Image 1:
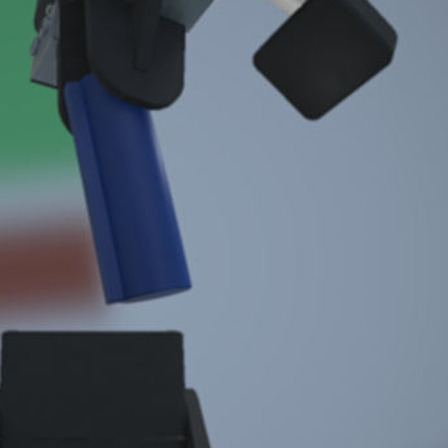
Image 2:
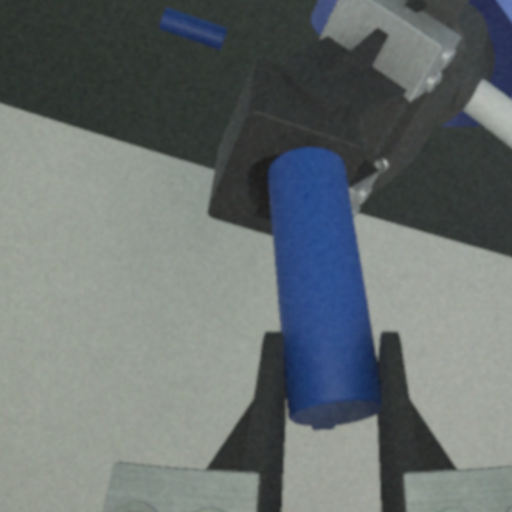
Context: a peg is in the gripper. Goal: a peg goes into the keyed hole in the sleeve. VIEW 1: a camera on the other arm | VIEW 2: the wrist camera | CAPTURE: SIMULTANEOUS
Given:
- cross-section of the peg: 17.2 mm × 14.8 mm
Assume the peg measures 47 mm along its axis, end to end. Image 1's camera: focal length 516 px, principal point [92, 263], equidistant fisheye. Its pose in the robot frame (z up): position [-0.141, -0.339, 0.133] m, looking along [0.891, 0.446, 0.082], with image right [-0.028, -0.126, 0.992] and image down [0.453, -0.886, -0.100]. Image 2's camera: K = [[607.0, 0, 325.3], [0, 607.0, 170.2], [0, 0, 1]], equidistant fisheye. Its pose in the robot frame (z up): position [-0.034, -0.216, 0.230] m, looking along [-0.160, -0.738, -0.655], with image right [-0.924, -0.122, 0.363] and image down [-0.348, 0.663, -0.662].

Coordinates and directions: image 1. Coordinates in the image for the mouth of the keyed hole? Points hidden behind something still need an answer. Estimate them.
[92, 345]
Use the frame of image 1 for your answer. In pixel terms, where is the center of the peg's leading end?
[155, 296]
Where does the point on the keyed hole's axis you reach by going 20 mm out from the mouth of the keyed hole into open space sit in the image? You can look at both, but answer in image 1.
[92, 247]
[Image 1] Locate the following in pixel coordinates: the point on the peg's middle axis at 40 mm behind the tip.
[115, 112]
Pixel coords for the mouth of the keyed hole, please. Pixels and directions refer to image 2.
[283, 185]
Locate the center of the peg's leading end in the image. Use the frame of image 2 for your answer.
[306, 171]
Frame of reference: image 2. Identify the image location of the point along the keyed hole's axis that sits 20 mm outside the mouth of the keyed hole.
[281, 251]
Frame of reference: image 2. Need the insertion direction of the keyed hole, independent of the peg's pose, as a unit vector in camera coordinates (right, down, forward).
[-0.03, -0.61, 0.79]
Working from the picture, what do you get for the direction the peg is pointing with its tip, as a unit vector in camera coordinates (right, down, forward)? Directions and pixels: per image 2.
[-0.11, -0.78, 0.61]
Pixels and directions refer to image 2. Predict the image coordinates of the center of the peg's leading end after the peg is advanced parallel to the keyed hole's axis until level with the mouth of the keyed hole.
[306, 142]
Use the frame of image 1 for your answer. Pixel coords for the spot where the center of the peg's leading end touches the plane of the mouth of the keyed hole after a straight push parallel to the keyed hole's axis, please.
[157, 344]
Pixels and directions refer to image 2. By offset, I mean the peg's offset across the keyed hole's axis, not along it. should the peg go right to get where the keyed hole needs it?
no
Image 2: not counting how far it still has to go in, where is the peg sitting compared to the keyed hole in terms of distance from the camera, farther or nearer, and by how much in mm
nearer, 11.5 mm
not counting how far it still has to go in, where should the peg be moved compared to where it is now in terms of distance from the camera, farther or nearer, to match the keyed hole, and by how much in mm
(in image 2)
farther, 11.5 mm
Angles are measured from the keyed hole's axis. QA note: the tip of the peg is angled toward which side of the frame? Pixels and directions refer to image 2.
Left
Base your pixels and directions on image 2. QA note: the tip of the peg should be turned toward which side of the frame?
Right
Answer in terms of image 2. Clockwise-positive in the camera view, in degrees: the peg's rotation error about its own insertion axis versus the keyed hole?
-12.2°
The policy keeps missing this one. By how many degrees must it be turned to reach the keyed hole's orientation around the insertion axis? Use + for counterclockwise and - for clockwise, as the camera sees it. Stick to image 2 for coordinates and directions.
-12.2°
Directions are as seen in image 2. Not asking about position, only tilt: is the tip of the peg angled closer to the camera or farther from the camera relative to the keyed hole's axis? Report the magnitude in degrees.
closer, 13.8 degrees
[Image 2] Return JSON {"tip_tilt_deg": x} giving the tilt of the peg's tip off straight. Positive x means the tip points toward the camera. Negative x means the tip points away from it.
{"tip_tilt_deg": 13.8}
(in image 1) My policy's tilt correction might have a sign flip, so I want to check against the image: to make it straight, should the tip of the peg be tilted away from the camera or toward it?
The tip should be tilted toward the camera.
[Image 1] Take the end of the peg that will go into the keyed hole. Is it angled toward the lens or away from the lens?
Away from the lens
